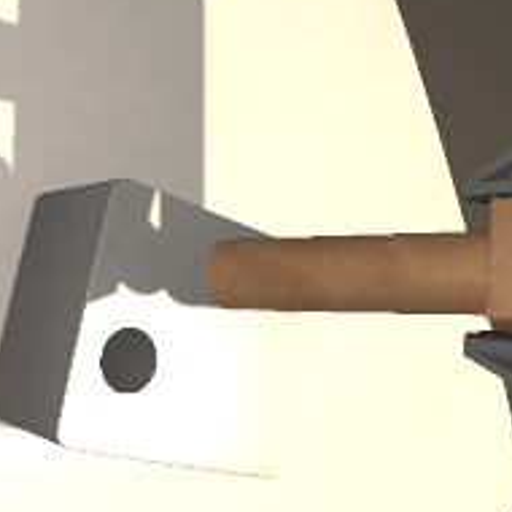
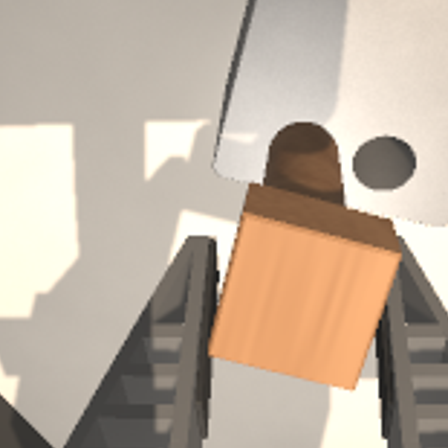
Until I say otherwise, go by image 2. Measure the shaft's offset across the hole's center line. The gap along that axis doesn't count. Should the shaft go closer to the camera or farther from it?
Farther
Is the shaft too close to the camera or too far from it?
Too close
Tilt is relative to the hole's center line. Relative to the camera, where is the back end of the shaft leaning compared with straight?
Toward the camera
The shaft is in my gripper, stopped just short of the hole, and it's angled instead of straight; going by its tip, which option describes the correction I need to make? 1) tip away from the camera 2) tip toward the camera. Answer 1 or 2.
2
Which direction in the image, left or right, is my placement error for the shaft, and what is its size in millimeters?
Left, 19 mm
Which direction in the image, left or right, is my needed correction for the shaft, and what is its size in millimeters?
Right, 19 mm
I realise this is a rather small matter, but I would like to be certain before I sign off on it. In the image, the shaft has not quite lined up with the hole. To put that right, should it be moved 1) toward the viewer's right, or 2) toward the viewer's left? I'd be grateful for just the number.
1
